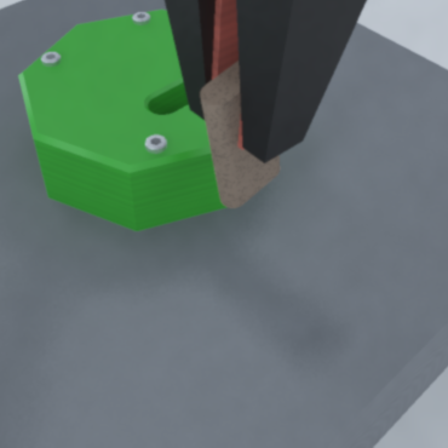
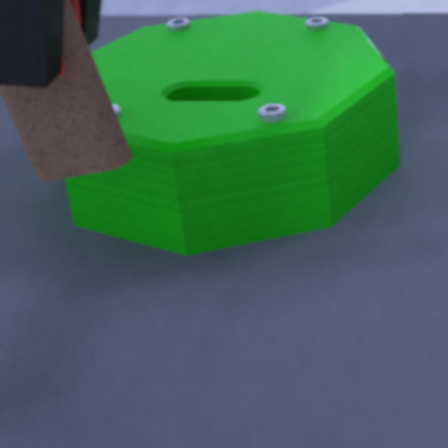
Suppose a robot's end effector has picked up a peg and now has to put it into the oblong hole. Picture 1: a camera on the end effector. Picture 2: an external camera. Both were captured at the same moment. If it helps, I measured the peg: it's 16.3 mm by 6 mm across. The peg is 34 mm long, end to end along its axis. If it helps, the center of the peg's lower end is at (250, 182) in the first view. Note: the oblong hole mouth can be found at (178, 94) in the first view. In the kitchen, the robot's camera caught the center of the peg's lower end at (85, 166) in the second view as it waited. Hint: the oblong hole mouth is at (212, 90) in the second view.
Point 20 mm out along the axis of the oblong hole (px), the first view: (175, 29)
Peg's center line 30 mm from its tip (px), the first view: (239, 90)
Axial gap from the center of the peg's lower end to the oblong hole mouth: 3 mm
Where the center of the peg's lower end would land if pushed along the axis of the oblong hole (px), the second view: (89, 183)
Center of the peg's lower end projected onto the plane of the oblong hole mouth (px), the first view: (249, 192)
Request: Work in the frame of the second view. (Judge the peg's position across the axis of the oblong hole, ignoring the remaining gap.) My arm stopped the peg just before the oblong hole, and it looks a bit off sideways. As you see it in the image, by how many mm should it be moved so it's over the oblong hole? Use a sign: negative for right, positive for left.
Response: -24 mm
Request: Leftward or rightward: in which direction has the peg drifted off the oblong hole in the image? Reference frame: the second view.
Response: Leftward
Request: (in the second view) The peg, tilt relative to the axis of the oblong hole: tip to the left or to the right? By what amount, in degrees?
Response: Right, 11°
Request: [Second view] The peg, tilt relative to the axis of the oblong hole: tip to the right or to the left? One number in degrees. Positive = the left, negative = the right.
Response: -11
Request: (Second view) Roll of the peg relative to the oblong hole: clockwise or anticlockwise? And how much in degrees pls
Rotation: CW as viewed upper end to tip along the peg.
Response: 0°
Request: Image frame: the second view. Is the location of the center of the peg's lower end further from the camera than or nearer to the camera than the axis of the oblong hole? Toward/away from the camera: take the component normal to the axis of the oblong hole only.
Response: Nearer
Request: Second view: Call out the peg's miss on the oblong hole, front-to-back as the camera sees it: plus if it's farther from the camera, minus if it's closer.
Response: -32 mm
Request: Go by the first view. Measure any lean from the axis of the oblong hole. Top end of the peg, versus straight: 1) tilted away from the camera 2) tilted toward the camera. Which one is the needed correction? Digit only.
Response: 1
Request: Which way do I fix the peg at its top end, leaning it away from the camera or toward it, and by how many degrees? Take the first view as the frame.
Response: Away from the camera, 9°
